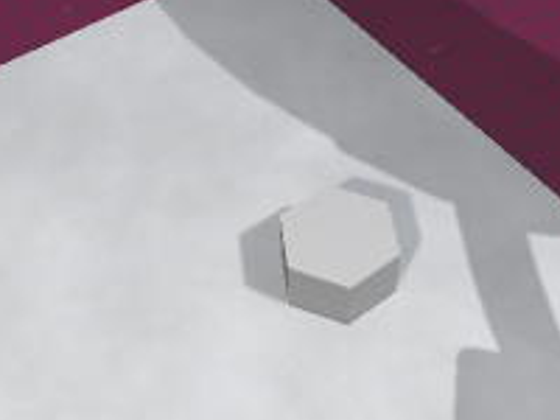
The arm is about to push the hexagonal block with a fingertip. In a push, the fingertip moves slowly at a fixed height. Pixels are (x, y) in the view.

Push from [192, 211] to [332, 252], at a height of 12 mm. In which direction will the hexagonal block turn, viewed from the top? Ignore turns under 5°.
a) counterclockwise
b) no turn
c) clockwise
b
